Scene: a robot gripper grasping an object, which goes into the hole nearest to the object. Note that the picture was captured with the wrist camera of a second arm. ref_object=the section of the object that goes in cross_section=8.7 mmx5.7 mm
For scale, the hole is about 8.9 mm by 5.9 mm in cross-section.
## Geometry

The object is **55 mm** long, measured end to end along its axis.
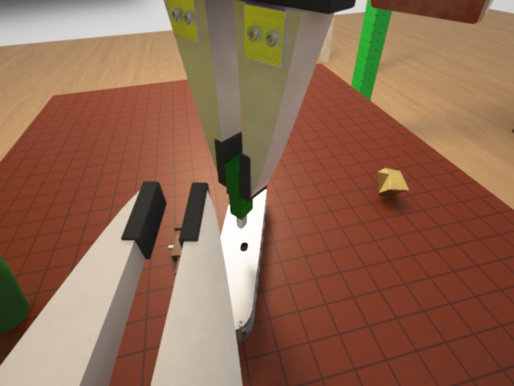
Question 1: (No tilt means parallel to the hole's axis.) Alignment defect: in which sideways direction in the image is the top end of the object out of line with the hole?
Right
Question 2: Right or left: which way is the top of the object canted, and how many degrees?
Right, 3 degrees
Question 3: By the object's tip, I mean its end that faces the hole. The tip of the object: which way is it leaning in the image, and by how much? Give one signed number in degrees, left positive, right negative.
3°
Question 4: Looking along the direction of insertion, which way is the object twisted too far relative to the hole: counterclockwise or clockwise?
clockwise
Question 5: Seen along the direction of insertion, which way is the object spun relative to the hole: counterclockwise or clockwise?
It's spun clockwise.
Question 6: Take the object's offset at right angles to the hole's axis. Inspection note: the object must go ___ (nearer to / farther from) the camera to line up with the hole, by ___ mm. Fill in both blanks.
Nearer to, 3 mm
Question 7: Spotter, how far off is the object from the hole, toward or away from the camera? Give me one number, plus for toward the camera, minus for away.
-3 mm
